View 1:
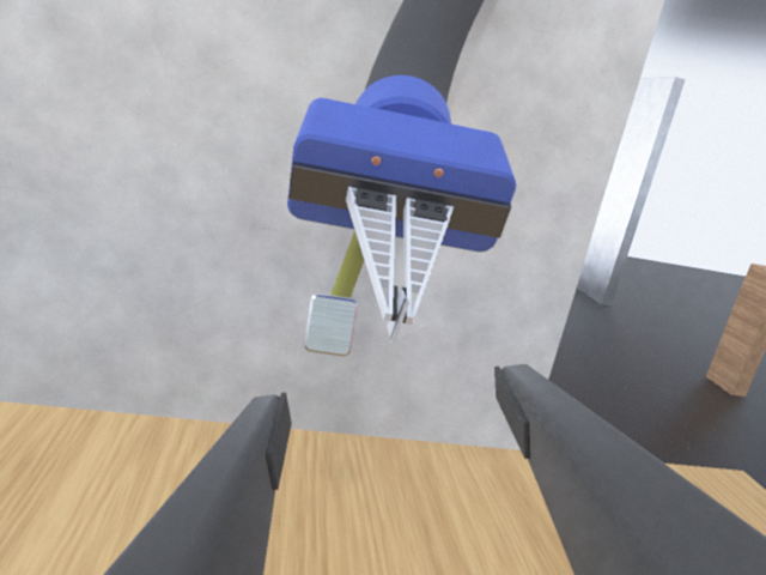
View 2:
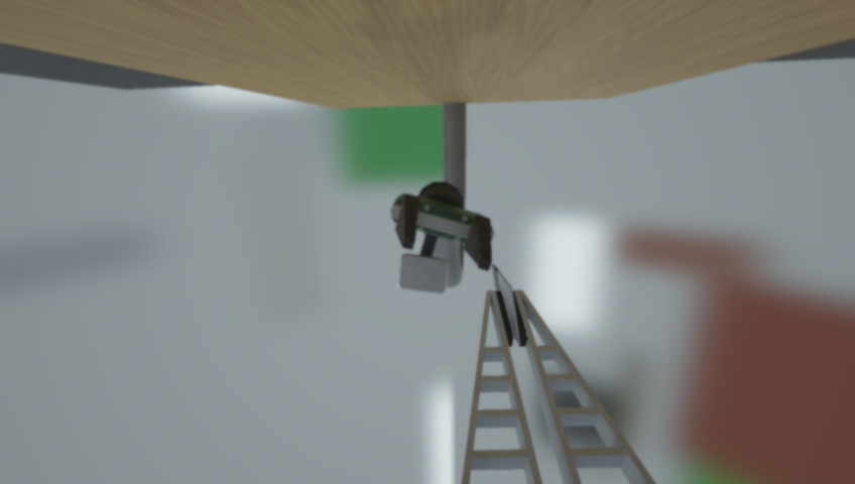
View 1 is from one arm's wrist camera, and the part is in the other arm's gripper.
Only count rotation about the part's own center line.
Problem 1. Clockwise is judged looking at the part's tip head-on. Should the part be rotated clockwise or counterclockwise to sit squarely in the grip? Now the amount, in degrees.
counterclockwise, 9°
